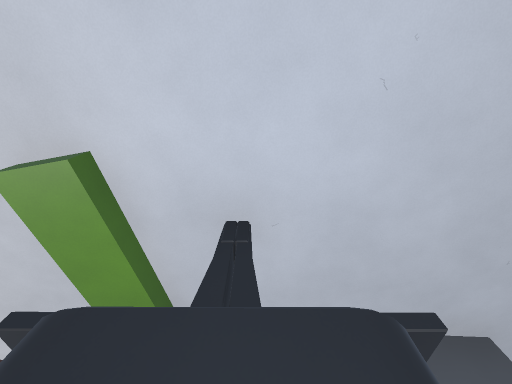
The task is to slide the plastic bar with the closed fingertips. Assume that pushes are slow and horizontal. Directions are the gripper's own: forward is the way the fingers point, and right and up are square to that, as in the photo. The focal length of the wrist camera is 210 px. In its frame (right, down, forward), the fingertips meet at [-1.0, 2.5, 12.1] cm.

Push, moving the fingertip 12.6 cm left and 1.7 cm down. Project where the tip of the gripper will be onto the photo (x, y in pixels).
[32, 256]

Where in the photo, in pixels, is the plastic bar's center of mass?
[108, 266]

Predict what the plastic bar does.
It slides, and turns counterclockwise by about 50° (seen from above).
